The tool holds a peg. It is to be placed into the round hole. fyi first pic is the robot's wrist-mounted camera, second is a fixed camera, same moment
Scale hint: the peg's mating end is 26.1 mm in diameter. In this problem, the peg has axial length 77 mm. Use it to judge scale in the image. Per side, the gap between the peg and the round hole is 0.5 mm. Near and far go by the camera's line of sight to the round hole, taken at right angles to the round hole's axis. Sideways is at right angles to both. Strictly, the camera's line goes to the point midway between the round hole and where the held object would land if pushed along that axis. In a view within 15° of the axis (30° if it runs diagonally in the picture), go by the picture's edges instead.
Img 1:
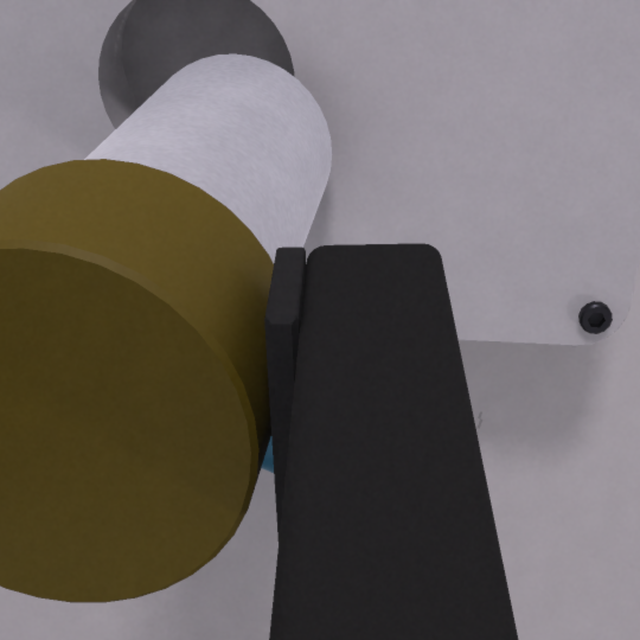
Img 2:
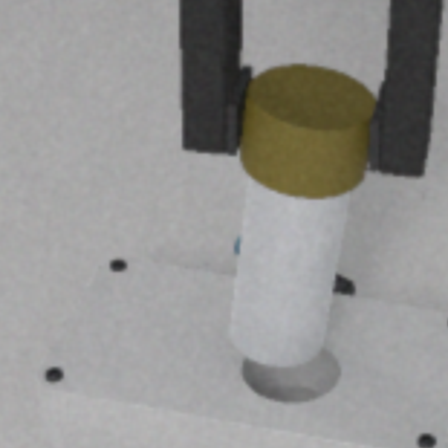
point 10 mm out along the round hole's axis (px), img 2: (292, 341)
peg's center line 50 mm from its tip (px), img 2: (299, 186)
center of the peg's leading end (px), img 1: (238, 149)
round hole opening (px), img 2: (291, 370)

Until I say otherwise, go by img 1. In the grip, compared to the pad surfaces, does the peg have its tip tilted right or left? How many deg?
right, 6°
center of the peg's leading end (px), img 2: (276, 335)
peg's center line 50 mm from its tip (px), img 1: (141, 297)
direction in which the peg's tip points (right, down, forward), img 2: [-0.17, 0.79, 0.59]
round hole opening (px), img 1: (197, 83)
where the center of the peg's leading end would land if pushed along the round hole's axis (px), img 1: (241, 140)
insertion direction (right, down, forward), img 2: [-0.07, 0.80, 0.60]

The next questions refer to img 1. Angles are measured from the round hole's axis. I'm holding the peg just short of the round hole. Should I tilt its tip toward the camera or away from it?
Away from the camera.

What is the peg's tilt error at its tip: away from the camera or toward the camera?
The tip is off by 3° toward the camera.

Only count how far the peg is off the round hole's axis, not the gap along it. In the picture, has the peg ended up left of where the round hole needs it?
No

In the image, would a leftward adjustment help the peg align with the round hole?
Yes

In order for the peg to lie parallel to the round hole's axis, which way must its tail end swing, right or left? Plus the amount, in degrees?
right, 5°

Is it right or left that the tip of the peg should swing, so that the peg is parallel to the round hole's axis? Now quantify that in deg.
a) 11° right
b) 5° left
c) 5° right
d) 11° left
b

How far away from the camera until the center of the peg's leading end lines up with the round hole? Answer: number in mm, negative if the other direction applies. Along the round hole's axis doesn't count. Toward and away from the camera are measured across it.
-5

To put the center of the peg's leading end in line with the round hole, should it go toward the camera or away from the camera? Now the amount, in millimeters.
toward, 5 mm
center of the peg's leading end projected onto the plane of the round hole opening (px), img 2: (276, 348)

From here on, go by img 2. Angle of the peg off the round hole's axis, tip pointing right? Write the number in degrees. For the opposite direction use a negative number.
-6

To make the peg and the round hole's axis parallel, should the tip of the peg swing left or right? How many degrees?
right, 6°

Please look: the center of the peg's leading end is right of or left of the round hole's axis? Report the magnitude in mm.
left, 4 mm

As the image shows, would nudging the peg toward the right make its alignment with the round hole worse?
No
